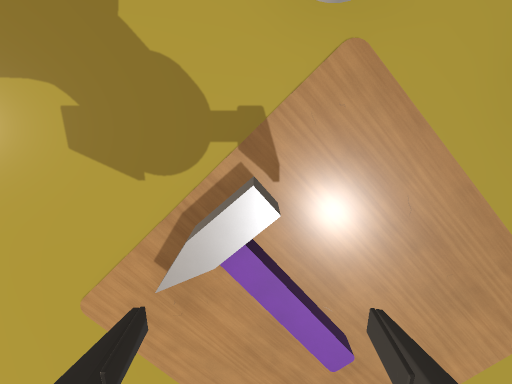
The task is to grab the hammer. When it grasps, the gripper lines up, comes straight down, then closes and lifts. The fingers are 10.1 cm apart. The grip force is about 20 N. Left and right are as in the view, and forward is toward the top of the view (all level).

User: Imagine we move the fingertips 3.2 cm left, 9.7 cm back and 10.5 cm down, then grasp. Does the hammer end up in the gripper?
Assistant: No

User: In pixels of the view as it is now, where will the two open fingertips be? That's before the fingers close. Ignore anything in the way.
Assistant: (171, 318) and (276, 319)

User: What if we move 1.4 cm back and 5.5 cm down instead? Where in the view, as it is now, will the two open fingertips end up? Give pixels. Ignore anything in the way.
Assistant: (183, 273) and (331, 274)

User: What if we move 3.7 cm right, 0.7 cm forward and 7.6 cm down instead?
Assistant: (238, 232) and (376, 233)

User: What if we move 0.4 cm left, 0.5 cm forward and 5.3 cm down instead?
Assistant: (173, 249) and (328, 250)

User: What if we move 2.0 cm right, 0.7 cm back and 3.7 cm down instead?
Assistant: (207, 281) and (375, 282)

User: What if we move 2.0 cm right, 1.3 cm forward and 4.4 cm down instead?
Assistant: (206, 247) and (373, 247)

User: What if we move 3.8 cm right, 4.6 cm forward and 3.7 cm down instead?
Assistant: (233, 198) and (420, 199)

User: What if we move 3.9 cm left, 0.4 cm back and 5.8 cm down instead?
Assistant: (126, 258) and (274, 259)
